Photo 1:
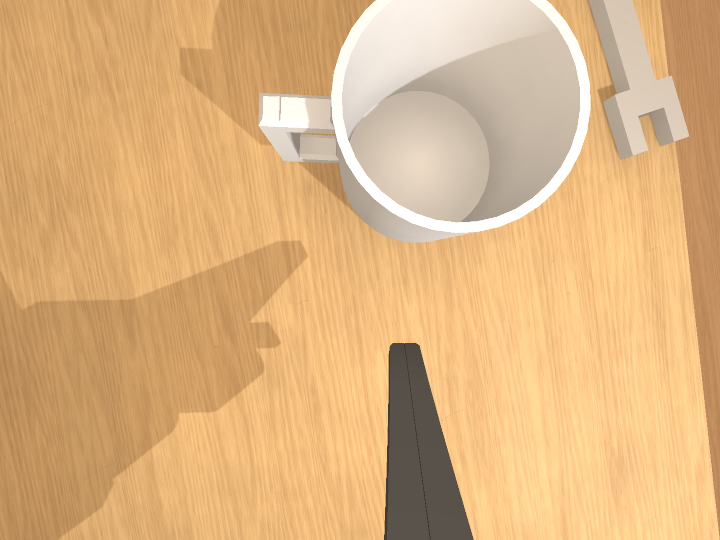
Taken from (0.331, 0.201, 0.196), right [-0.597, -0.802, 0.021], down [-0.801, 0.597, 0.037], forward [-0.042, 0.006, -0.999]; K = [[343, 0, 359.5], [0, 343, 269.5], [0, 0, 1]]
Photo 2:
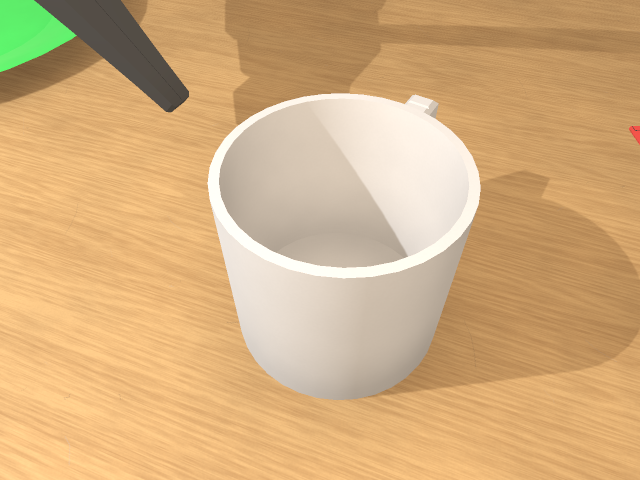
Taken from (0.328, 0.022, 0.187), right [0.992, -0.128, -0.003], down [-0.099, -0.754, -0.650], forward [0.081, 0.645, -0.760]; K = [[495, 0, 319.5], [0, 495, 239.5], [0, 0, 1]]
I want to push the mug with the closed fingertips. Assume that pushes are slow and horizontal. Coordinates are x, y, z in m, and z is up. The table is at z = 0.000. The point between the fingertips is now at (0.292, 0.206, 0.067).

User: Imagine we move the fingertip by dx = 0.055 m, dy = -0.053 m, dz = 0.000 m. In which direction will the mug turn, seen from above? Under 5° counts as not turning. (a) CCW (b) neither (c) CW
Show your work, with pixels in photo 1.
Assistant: The push goes from (403, 346) to (429, 145).
In photo 1, it goes mostly up.
The center of mass is at (417, 146). Projected to the push's height, it's at (434, 117).
The push's line passes through the center of mass.
Pushing up, through the center of mass, slides it with almost no turn.
Answer: b

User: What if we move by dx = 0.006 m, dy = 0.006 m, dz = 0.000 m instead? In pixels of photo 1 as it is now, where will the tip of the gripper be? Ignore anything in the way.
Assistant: (381, 342)

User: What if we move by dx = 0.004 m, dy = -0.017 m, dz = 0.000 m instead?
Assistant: (433, 309)
